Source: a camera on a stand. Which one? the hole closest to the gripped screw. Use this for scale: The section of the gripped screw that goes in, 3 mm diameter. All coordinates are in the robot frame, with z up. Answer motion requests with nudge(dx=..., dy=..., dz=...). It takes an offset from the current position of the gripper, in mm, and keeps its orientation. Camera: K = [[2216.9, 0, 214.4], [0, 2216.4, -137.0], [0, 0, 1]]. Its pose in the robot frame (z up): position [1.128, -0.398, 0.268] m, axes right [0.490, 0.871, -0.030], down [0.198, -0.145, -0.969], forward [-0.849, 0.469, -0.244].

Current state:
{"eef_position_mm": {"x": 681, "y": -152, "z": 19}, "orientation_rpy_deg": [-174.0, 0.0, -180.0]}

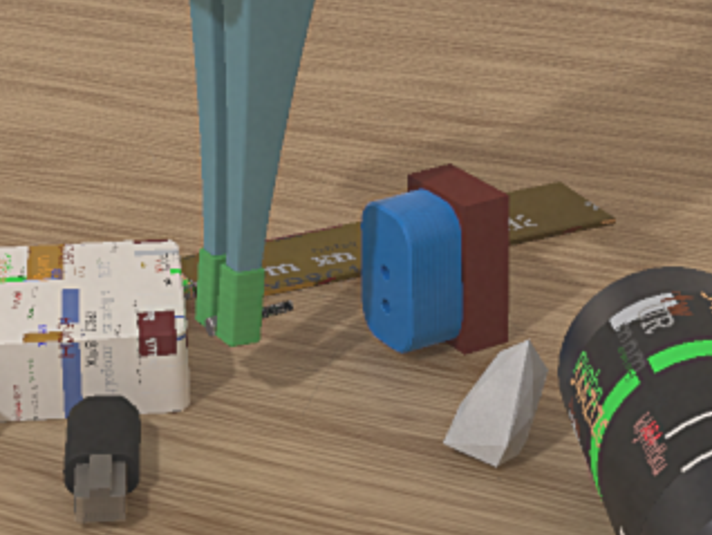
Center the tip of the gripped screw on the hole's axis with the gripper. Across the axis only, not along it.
nudge(dx=-1, dy=0, dz=1)
